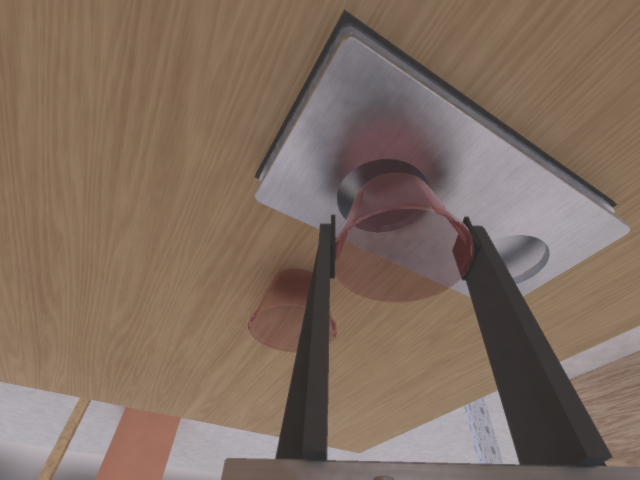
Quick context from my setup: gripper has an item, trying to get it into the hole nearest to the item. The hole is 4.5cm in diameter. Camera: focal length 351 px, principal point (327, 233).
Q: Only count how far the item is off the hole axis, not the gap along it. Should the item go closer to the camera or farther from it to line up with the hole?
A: Closer
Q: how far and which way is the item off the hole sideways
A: 4 mm right
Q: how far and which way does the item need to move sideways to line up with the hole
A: 4 mm left
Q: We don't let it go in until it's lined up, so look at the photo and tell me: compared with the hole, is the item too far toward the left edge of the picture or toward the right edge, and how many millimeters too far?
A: Toward the right edge, 4 mm
